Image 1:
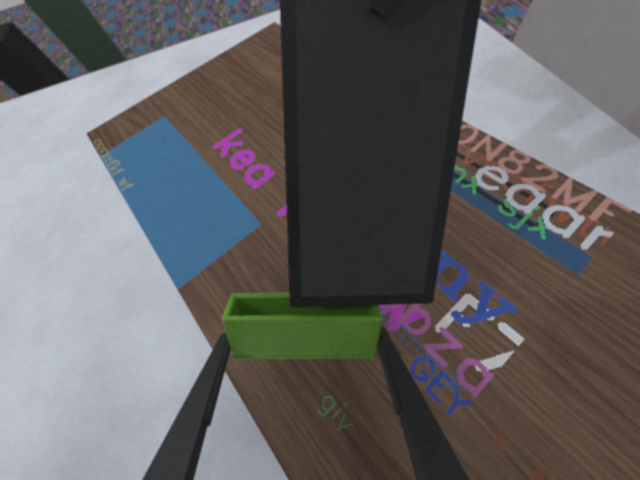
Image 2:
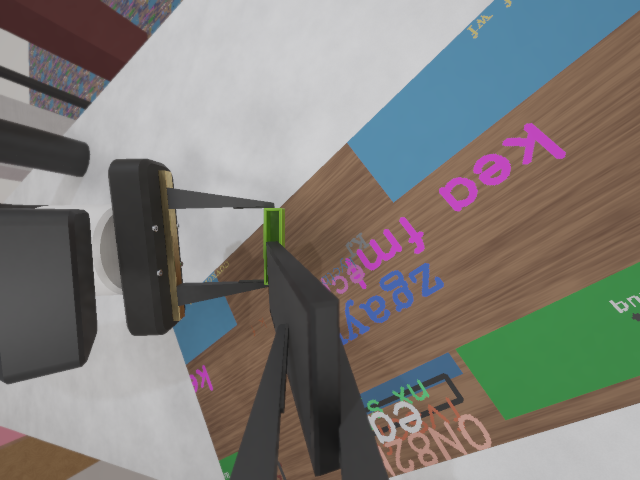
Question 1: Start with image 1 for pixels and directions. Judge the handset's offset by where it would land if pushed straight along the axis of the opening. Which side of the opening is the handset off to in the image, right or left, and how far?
Right, 22.0 mm
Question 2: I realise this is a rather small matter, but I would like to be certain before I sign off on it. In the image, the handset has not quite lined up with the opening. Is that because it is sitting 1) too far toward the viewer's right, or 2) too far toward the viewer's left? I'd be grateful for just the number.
1
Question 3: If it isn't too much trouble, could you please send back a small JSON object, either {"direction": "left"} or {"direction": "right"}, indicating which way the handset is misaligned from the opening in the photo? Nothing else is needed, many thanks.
{"direction": "right"}
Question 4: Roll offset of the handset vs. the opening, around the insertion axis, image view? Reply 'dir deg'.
ccw 3
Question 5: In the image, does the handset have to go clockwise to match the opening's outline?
Yes.
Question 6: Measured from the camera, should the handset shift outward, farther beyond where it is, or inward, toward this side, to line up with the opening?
Inward
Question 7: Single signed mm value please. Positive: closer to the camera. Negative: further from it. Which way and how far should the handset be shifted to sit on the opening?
2.3
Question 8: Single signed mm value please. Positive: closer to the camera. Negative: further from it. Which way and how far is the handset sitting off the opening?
-2.3
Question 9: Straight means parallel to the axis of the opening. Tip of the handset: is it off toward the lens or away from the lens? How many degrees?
Toward the lens, 14°
